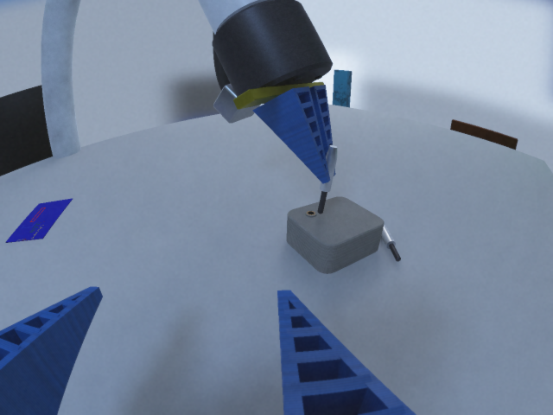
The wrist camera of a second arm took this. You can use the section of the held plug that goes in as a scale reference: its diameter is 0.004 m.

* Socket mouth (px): [310, 213]
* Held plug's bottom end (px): [320, 212]
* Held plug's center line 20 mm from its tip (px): [325, 186]
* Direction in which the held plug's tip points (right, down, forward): [-0.11, 0.87, 0.48]
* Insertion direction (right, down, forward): [-0.01, 0.88, 0.47]
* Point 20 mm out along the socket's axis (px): [312, 187]
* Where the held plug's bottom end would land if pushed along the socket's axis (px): [319, 215]
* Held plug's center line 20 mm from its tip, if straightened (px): [322, 186]
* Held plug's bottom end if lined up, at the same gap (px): [311, 210]
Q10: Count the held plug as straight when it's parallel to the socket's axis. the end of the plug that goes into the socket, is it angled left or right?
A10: left
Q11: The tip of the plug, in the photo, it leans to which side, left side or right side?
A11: left
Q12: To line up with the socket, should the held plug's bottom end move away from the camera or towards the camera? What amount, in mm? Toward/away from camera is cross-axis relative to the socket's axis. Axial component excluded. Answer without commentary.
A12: 2 mm away
